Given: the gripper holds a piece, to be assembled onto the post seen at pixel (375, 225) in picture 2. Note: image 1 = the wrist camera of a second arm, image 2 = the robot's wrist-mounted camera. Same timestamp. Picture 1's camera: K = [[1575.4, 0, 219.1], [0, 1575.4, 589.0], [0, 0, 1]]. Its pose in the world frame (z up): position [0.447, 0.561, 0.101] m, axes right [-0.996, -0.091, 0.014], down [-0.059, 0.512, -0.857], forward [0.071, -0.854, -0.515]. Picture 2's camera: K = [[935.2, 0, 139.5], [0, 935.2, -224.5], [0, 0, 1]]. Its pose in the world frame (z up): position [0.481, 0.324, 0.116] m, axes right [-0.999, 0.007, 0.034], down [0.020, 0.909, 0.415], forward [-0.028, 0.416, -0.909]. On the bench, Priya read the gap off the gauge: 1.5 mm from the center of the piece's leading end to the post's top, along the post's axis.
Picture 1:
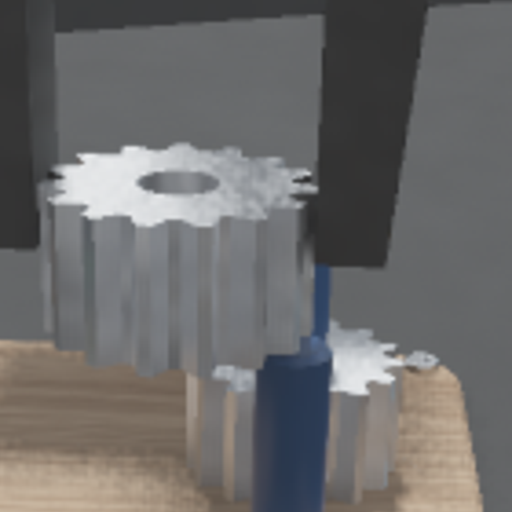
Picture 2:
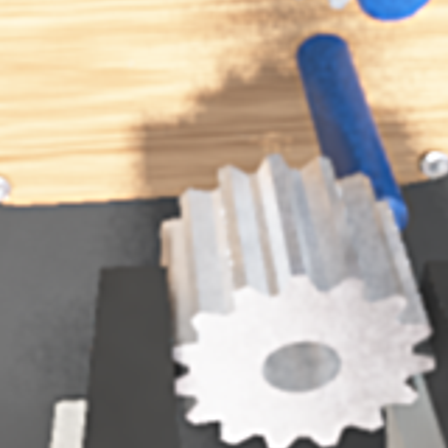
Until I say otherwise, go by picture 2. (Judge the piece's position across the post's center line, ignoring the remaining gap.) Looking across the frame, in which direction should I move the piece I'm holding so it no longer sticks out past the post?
To the right.
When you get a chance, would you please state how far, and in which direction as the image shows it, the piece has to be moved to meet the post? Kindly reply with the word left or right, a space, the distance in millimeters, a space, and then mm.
right 11 mm
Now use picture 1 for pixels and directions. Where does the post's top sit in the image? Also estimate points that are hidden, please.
[294, 344]
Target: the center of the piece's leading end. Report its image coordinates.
[178, 325]
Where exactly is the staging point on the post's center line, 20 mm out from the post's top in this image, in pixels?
[302, 141]
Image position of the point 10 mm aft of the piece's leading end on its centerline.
[178, 226]
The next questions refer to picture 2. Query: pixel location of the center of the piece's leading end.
[276, 241]
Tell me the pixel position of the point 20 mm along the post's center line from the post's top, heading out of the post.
[431, 407]
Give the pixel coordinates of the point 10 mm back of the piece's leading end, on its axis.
[293, 326]
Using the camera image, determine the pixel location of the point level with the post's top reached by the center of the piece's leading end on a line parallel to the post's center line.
[274, 230]
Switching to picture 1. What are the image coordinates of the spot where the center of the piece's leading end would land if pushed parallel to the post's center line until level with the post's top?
[178, 339]
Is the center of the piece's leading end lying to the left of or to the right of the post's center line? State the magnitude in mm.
11 mm left
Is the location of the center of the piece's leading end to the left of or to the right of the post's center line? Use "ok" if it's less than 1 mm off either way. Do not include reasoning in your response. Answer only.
Left
